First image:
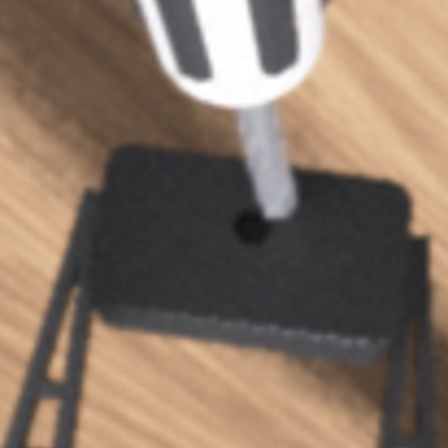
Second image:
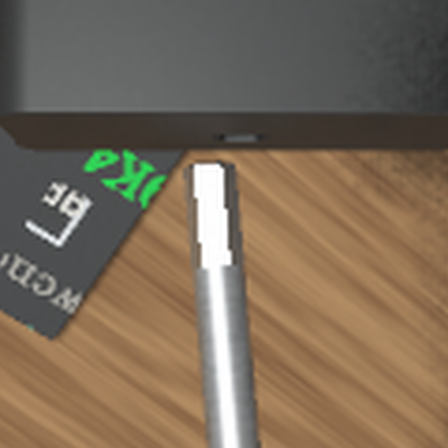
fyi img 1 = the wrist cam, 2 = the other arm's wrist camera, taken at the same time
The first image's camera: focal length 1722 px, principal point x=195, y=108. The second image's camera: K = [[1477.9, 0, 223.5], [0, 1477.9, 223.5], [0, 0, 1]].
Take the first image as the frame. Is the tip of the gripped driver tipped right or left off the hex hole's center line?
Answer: right
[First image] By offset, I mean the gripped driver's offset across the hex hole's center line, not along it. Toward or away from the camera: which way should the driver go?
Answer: Toward the camera
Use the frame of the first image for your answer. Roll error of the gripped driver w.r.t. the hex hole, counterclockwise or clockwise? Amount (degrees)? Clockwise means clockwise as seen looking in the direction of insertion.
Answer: Hard to tell from this view: probably between 10 degrees clockwise and 19 degrees counterclockwise. A closer look or another angle would help.
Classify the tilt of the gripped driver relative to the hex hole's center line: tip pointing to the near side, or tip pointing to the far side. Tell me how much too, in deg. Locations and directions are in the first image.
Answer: 0 degrees
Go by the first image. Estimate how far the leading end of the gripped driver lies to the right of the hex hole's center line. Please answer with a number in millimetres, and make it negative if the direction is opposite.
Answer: 3
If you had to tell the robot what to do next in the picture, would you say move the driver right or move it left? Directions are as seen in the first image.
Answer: I'd say move it left.
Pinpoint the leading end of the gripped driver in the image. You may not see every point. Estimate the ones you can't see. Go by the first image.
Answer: x=277, y=203
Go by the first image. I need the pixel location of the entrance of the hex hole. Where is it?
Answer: x=252, y=226
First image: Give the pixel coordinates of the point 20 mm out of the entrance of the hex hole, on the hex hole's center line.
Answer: x=254, y=186
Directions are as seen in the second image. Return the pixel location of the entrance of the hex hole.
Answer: x=241, y=137
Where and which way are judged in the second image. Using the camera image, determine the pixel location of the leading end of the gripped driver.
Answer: x=209, y=164
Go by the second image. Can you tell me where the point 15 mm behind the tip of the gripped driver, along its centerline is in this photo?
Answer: x=222, y=319
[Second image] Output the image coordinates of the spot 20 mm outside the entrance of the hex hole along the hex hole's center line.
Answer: x=241, y=349
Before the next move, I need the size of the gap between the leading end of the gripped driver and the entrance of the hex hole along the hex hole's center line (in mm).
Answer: 2
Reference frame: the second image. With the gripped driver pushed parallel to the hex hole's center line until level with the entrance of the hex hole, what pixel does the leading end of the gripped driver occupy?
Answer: x=209, y=142
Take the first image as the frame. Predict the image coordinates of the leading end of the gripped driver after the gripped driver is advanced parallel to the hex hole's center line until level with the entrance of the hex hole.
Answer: x=277, y=207
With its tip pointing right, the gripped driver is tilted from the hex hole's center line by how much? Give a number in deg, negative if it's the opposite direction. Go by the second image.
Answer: -5
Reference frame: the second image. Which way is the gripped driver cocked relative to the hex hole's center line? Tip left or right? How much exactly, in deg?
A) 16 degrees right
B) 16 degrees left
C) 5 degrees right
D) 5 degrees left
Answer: D
